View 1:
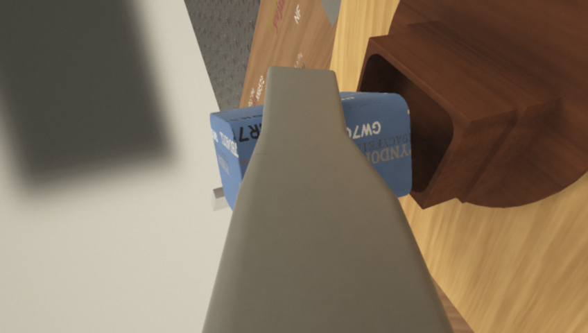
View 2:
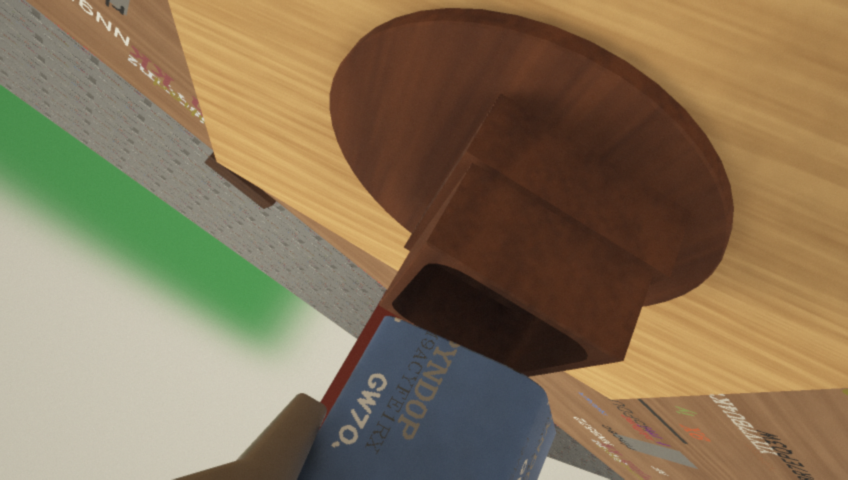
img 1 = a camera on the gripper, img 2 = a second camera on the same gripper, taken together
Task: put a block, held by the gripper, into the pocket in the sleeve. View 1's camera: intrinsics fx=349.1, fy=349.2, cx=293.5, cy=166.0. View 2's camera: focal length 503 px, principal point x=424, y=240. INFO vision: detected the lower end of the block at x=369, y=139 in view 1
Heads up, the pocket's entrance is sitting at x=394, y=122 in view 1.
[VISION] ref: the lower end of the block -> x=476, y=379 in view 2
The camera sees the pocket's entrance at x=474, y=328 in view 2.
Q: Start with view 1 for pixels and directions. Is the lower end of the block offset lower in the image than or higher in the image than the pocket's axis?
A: Lower

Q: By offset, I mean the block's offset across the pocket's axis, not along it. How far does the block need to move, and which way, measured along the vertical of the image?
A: 3.6 mm toward the top

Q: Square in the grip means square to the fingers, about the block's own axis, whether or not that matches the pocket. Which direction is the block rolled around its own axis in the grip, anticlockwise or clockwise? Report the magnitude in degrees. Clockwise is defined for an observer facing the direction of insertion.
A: 31.5 degrees anticlockwise

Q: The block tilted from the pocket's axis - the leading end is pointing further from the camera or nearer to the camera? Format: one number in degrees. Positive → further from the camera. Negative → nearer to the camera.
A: -2.0

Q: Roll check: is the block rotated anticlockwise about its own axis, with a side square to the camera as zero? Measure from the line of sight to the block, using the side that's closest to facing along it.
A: No

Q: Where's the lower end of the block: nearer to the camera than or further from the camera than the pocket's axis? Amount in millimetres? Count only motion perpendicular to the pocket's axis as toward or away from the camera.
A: 3.4 mm further

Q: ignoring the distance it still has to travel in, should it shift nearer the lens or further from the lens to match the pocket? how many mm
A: nearer the lens, 3.4 mm

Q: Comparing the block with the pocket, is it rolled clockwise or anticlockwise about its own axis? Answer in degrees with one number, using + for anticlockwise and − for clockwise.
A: 31.5

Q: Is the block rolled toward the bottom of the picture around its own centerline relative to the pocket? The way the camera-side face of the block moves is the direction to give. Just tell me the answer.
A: No

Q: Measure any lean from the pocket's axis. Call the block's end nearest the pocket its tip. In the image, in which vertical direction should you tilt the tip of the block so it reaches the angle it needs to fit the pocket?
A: Up
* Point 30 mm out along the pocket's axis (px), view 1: x=319, y=140
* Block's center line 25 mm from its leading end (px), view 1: x=304, y=153
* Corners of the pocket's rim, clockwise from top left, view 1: x=370, y=46, x=461, y=123, x=419, y=200, x=351, y=121
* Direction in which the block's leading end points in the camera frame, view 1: [0.93, -0.21, 0.31]
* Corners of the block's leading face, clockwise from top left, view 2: x=375, y=307, x=544, y=382, x=557, y=437, x=435, y=377
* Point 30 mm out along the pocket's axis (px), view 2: x=407, y=465
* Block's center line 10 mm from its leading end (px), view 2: x=454, y=425
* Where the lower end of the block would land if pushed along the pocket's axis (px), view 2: x=494, y=339
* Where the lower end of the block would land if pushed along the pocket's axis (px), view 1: x=391, y=133
